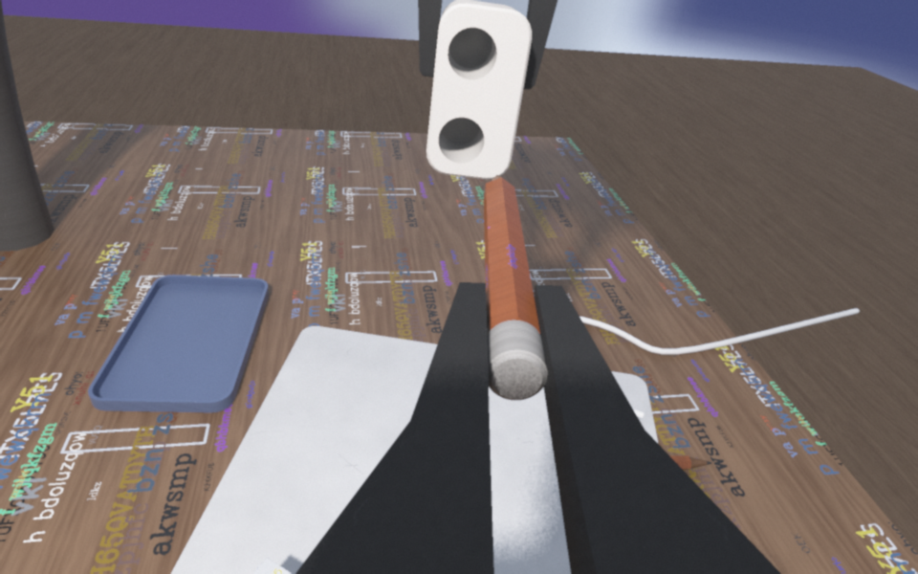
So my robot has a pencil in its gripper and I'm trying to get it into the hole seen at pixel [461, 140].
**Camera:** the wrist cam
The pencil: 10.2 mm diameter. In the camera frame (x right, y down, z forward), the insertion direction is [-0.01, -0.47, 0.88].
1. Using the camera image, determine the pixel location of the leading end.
(497, 176)
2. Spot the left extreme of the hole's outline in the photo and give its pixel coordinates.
(438, 144)
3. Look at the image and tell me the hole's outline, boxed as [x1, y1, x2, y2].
[438, 117, 484, 163]
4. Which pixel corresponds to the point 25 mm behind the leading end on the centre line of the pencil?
(499, 200)
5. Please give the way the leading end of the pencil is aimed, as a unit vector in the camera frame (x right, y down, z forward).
[0.03, -0.46, 0.89]
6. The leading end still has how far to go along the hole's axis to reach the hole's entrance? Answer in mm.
Can't tell exactly from nearly end-on: about 5 to 26 mm. A side view would help.
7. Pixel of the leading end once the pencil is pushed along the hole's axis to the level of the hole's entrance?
(495, 168)
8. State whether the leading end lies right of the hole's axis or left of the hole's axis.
right
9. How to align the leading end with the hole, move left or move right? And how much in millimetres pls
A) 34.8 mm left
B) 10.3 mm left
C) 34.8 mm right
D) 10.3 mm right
B
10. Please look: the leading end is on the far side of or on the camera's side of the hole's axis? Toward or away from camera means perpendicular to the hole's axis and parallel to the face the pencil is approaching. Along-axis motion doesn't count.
far side
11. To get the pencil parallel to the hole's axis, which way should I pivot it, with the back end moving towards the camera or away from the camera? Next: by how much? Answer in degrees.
1 degree away
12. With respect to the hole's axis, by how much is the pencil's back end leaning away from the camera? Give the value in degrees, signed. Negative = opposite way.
-1
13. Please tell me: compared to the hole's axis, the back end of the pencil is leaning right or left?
left
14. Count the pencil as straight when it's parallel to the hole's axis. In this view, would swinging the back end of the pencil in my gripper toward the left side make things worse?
Yes
